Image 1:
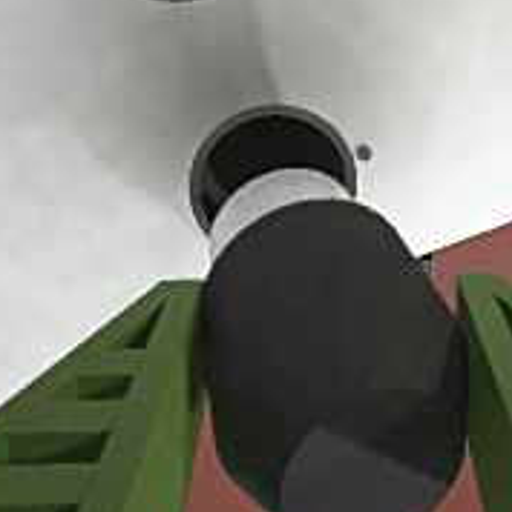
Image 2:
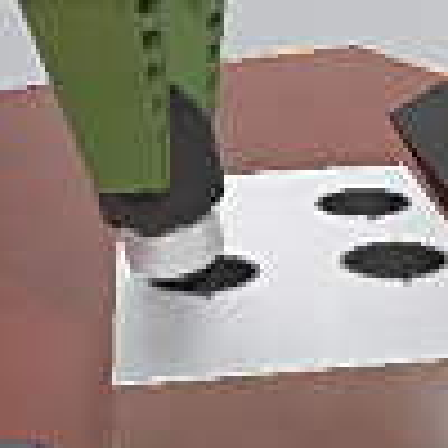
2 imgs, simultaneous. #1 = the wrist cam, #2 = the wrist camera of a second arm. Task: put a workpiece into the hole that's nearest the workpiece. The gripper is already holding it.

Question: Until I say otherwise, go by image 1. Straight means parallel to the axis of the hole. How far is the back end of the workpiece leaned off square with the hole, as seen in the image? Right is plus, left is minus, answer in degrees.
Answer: 10°

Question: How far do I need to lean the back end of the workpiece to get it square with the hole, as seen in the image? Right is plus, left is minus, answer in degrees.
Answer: -10°

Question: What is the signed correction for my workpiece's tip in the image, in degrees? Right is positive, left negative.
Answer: 10°

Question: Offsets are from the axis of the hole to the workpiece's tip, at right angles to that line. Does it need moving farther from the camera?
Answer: No.

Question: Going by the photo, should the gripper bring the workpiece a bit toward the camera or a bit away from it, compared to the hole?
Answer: A bit toward the camera, 4.6 mm.

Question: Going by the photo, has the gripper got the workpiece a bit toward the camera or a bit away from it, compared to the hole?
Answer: A bit away from the camera, 4.6 mm.

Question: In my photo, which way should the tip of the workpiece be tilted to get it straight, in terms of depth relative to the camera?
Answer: Away from the camera

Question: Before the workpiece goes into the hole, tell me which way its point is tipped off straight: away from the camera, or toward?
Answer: Toward

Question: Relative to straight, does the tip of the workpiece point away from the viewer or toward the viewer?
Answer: toward
